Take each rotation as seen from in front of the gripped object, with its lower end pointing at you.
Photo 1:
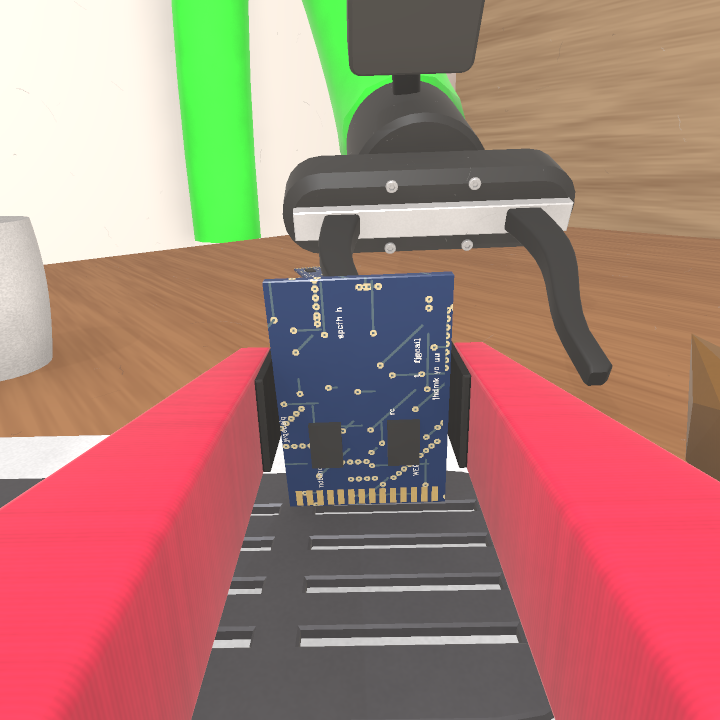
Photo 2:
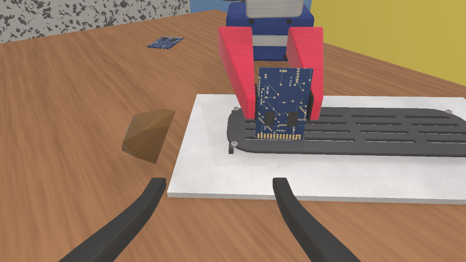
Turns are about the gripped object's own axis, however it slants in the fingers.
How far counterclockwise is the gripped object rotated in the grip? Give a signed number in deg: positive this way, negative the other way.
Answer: 0.0
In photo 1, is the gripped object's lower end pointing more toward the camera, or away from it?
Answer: away
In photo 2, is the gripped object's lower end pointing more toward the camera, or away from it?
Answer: away
